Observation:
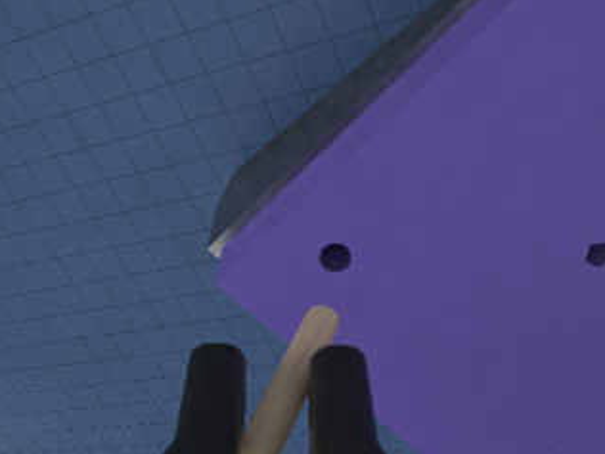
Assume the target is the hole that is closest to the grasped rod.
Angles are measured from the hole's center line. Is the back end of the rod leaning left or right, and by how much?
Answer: Left, 15°
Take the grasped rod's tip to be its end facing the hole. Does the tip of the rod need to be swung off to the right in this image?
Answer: No.
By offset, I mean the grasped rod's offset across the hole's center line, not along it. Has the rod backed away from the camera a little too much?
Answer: No
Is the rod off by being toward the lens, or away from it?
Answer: Toward the lens, 1.7 mm.
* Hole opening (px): (335, 257)
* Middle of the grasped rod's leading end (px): (322, 320)
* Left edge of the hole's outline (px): (319, 258)
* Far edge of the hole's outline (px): (336, 272)
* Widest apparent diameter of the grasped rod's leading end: 34 px
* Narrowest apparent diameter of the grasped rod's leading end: 28 px
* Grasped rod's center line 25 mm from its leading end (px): (268, 429)
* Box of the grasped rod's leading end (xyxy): [306, 305, 339, 335]
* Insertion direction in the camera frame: [0.01, -0.45, 0.89]
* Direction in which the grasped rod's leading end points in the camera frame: [0.28, -0.44, 0.85]
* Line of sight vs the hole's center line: 26 deg
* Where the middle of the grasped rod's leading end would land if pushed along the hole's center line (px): (318, 249)
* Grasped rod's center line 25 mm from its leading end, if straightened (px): (328, 432)
